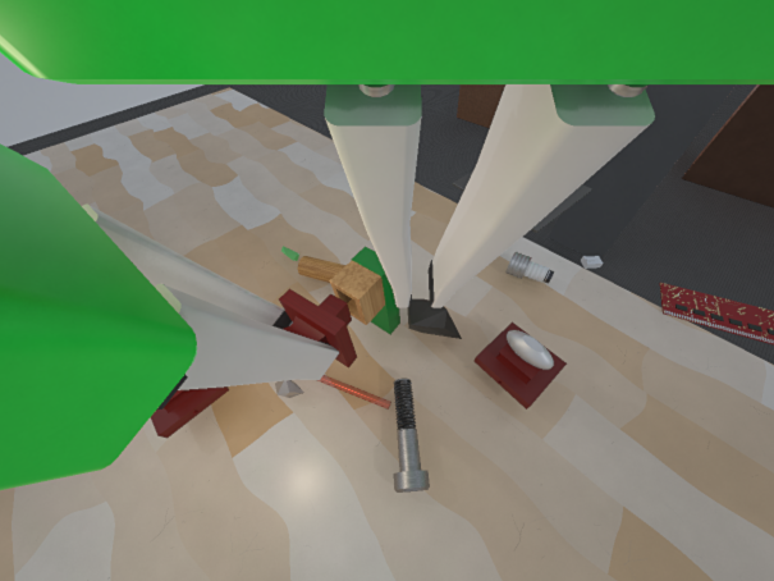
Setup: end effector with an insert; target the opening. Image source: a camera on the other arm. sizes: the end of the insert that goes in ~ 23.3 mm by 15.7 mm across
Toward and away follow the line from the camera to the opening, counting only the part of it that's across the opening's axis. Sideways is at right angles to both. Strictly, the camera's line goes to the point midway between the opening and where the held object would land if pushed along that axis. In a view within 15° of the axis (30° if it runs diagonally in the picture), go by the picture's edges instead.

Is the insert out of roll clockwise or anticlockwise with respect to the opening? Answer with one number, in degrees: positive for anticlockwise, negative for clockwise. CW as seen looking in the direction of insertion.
-1
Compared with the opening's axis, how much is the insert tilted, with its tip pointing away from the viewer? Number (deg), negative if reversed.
3
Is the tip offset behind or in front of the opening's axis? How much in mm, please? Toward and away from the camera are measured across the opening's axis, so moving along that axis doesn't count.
Unclear from this view: somewhere between 6 mm in front and 8 mm behind. I'd look again from closer, or from another side.
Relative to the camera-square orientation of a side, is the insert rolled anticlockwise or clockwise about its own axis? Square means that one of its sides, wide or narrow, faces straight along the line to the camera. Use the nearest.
anticlockwise
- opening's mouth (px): (348, 304)
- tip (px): (342, 306)
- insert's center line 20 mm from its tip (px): (324, 326)
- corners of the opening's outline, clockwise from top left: (335, 288), (354, 300), (360, 319), (343, 307)
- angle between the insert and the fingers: 69°
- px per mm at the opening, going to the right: 1.3
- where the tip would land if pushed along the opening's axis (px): (347, 301)
